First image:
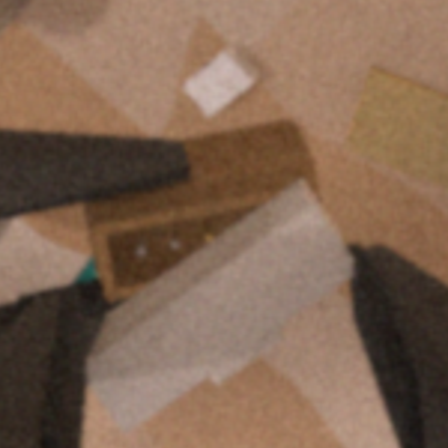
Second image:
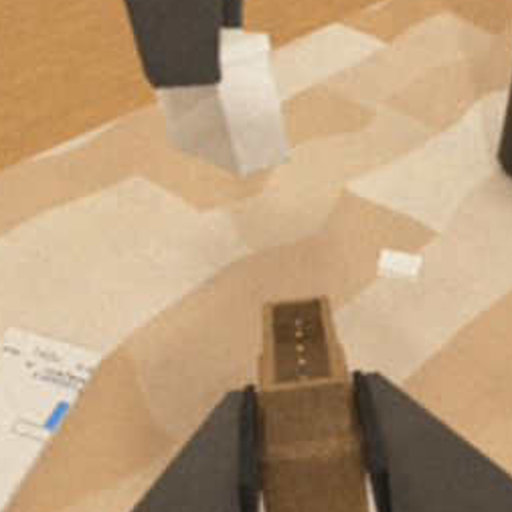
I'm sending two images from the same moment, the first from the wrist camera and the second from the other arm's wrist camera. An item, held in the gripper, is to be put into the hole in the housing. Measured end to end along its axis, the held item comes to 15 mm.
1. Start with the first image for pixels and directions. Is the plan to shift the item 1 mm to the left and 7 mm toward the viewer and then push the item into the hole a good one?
Not yet. That move goes the wrong way. Swing the item's back end 4 degrees to the right and 8 degrees away from the viewer, pivoting on its leading end. Twist it 25 degrees clockwise, as seen from its back end. Shift the item 1 mm to the left and 7 mm away from the viewer. Then push it straight in.
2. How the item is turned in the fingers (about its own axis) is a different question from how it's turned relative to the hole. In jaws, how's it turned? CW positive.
-28°
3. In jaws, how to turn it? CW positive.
+28°
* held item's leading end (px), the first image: [223, 272]
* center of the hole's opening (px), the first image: [209, 242]
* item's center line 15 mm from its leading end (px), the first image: [218, 319]
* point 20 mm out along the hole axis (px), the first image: [218, 313]
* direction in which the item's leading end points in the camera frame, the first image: [-0.01, -0.01, 1.00]
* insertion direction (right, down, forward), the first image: [-0.10, -0.13, 0.99]
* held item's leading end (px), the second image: [227, 153]
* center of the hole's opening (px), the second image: [299, 337]
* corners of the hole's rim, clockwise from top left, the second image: [271, 305], [319, 299], [333, 376], [274, 384]
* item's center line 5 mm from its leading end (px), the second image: [217, 116]
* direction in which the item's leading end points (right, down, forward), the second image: [0.21, 0.94, 0.27]
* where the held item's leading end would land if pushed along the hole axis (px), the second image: [249, 339]
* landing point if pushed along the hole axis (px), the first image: [211, 188]
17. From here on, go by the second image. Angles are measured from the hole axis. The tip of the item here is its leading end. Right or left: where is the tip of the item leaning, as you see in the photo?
right
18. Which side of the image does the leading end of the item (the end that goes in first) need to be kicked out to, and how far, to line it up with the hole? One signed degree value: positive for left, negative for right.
8°
